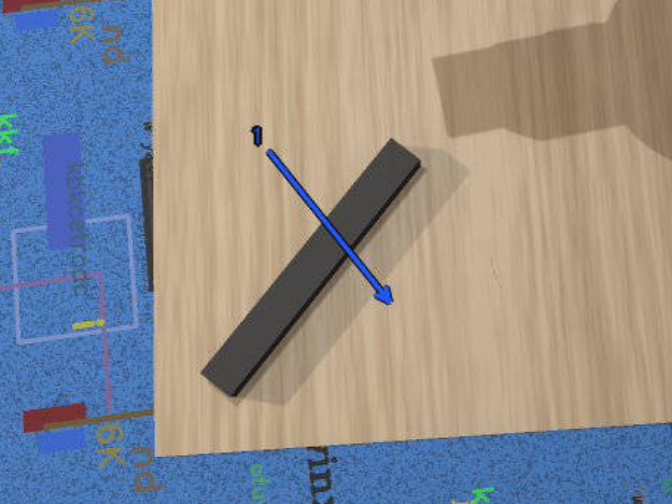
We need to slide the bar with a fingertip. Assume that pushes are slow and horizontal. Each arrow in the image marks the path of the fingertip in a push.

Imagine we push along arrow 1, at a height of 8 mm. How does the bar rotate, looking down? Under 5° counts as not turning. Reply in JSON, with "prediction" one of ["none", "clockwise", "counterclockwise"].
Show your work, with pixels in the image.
The push goes from [269, 152] to [388, 300].
In the image, it goes mostly down.
The center of mass is at [314, 265].
The push's line passes right of the center of mass.
Pushing down, right of the center of mass, turns it clockwise.
Answer: {"prediction": "clockwise"}
